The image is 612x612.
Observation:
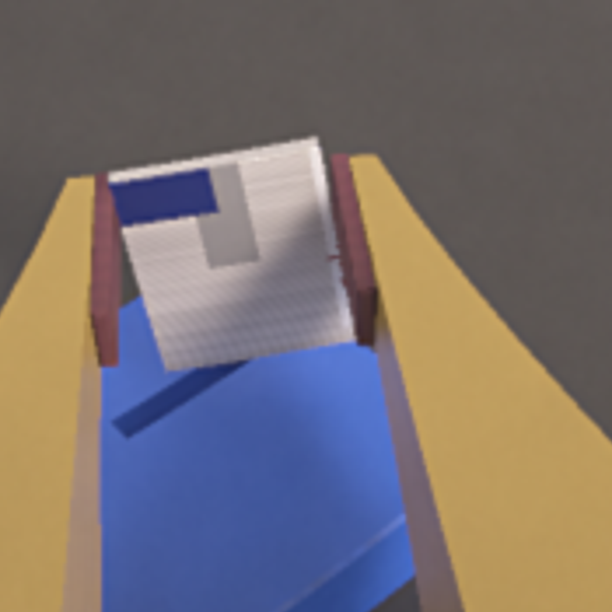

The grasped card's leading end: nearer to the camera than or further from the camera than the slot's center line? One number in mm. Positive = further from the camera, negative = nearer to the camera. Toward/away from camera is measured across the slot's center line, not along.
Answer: -2.3
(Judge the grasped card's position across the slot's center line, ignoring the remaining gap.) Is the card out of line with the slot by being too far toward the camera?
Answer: Yes
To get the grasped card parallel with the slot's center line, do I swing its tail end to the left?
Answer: No
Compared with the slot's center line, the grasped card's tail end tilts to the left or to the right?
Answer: Left
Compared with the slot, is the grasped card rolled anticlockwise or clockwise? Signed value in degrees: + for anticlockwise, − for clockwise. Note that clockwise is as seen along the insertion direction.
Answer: -36
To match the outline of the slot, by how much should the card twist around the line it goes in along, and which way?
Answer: Anticlockwise, 36°.
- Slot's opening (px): [199, 380]
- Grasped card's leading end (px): [260, 352]
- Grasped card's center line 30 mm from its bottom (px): [216, 174]
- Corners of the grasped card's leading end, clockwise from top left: [166, 361], [352, 330], [355, 341], [166, 372]
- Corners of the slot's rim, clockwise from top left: [109, 421], [265, 323], [284, 338], [127, 439]
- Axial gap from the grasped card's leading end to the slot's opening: 6.0 mm
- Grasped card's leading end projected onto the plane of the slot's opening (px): [264, 383]
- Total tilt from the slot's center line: 4 degrees
